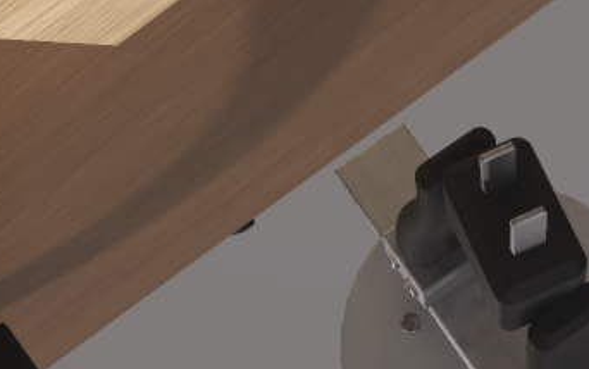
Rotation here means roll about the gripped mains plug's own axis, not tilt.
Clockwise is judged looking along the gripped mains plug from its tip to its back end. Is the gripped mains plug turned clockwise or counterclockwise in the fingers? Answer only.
clockwise
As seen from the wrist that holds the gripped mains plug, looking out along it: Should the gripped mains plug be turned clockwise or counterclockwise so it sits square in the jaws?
clockwise
